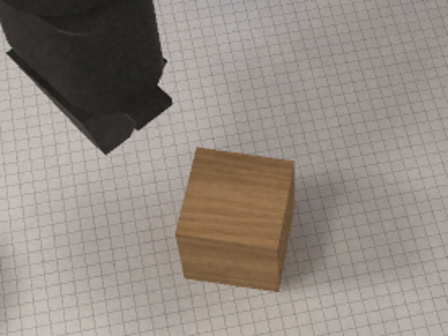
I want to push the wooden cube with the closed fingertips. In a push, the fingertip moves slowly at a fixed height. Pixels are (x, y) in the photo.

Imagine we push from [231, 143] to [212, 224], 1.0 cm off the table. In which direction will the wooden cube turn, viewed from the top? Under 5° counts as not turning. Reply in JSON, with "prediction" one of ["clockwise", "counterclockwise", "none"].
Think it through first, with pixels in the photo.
In the photo, it goes mostly down.
The center of mass is at [238, 220]. Projected to the push's height, it's at [239, 236].
The push's line passes left of the center of mass.
Pushing down, left of the center of mass, turns it counterclockwise.
Answer: {"prediction": "counterclockwise"}
